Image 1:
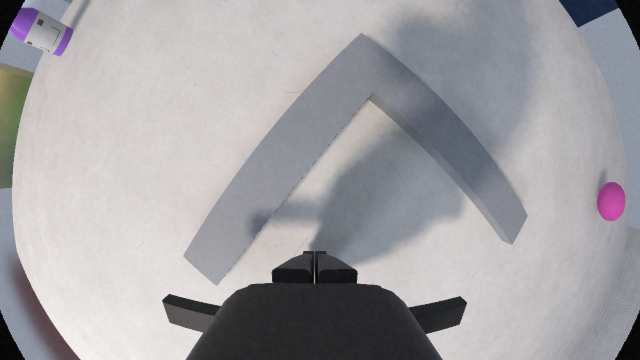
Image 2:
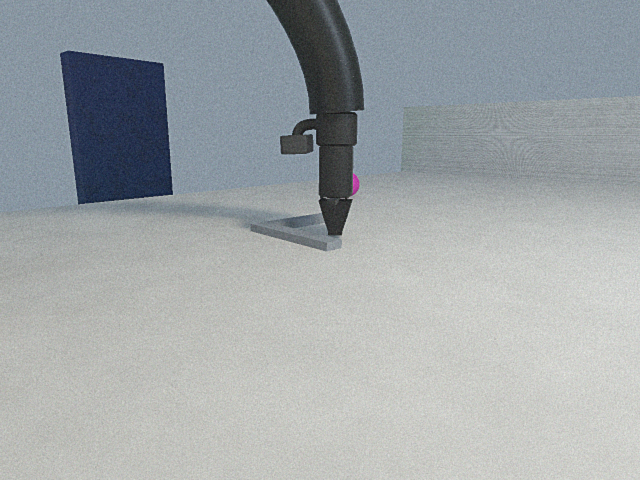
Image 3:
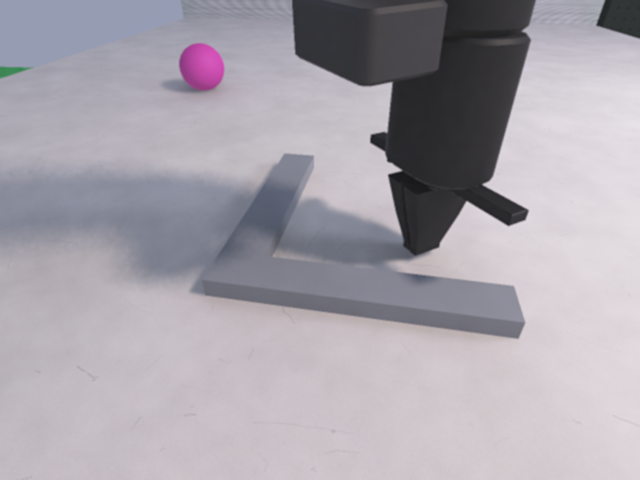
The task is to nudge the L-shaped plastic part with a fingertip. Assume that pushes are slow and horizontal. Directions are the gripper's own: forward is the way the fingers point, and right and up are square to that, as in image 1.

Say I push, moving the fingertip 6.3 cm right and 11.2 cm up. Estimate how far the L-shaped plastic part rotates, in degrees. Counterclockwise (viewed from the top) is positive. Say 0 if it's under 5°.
0

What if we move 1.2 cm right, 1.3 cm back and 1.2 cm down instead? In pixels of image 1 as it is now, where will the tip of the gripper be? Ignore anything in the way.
(339, 299)

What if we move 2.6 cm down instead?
(314, 306)

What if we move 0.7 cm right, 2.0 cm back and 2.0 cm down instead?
(329, 319)
